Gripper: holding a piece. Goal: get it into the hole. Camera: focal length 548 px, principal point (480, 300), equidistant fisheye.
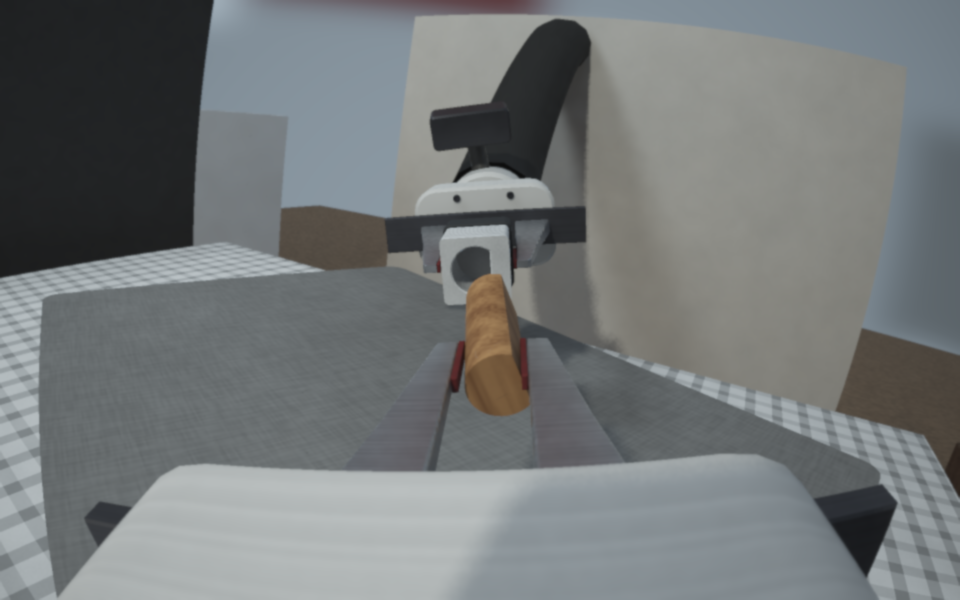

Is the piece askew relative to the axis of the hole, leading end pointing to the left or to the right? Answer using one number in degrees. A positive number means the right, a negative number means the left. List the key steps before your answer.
Leading end at (494, 299)
50 mm back along its center line: (501, 376)
If it were straight, that would be at (488, 357)
The difference has a component of 12.5 px to the right
At about 3.71 px/mm, that's 12.5 / 3.71 = 3.4 mm
Its rear end leans asin(3.4 / 50) = 4° that way, so its leading end points to the left
Final answer: -4
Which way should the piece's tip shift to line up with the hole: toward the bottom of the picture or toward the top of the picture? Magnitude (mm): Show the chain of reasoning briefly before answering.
Leading end at (494, 299), hole at (475, 270)
Gap along the axis ≈ 56.3 mm
Pushed straight in, it lands at (497, 261)
Its miss has a component of 9.7 px toward the top of the picture
Scale that way ≈ 2.14 px/mm
Offset = 9.7 / 2.14 = 4.5 mm
Final answer: 4.5 mm down
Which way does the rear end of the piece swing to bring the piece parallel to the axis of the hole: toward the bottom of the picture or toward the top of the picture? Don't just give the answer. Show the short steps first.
Leading end at (494, 299)
50 mm back along its center line: (501, 376)
If it were straight, that would be at (488, 357)
The difference has a component of 19.7 px toward the bottom of the picture
At about 3.36 px/mm, that's 19.7 / 3.36 = 5.9 mm
Its rear end leans asin(5.9 / 50) = 7° that way, so its leading end points toward the top of the picture
Final answer: up
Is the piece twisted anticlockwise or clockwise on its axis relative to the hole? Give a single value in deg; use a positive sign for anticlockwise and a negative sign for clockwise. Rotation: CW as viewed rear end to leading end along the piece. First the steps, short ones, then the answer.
Across its leading end, its midline runs from (473, 307) to (514, 292)
Matched to the hole, that would run from (472, 301) to (516, 298)
So it's rolled about 17° anticlockwise
Final answer: 17
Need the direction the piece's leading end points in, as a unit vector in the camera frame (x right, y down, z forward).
[-0.02, -0.42, 0.91]
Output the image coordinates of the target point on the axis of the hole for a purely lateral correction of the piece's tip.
(466, 311)
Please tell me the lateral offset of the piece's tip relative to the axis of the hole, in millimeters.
10.8
